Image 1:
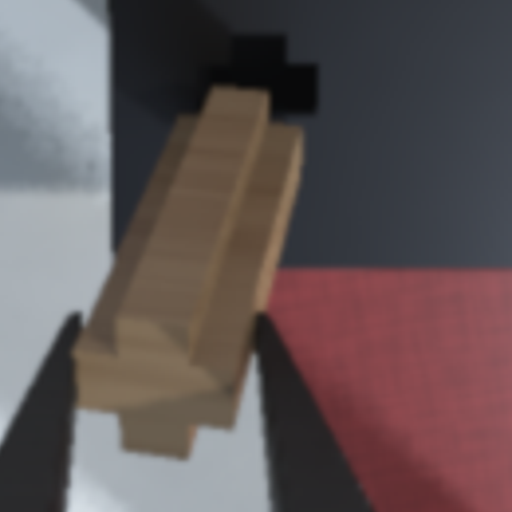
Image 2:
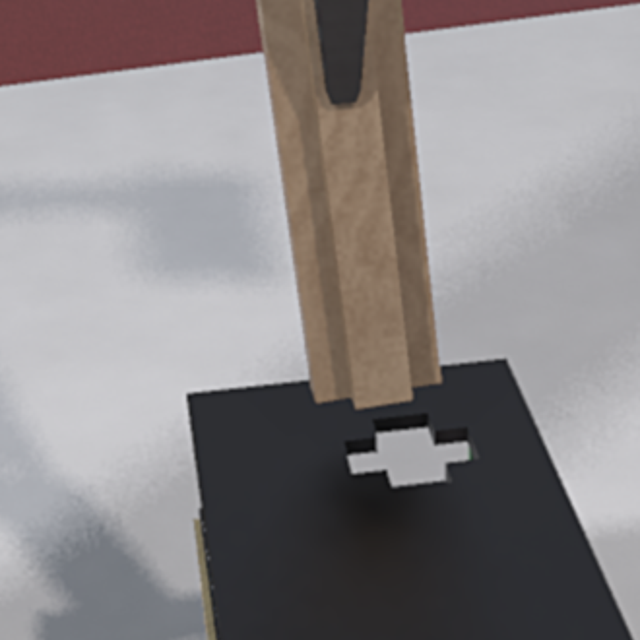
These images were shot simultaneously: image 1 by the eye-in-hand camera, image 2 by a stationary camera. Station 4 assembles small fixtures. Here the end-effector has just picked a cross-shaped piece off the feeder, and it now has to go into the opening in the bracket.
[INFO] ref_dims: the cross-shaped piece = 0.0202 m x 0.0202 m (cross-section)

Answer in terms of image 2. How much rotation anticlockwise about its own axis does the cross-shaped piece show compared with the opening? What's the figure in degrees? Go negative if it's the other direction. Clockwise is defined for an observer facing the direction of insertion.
0

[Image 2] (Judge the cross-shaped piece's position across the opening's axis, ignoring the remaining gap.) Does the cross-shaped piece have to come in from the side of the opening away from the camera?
Yes

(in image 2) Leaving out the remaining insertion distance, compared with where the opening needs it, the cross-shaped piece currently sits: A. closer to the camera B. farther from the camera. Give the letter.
B

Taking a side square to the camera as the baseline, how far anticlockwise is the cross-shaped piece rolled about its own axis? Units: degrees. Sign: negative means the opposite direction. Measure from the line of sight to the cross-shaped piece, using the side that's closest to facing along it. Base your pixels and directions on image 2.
6

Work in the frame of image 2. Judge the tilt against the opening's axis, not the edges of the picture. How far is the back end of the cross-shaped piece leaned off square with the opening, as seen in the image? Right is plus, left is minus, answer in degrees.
-5°

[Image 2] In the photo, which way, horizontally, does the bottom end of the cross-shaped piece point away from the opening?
Right

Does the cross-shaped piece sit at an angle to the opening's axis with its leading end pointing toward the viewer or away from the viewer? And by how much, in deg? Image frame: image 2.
12° toward
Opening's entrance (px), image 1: (257, 89)
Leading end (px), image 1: (239, 144)
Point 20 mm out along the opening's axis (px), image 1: (265, 139)
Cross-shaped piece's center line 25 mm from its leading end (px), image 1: (211, 224)
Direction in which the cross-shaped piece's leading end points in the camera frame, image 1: [0.22, -0.36, 0.91]
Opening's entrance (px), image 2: (410, 449)
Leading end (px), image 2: (374, 383)
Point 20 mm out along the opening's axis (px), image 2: (409, 343)
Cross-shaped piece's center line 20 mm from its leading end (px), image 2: (360, 263)
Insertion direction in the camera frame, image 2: [0.04, 0.81, 0.59]
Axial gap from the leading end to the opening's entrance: 11 mm
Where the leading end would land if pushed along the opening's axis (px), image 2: (376, 441)
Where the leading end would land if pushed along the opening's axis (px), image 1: (236, 116)
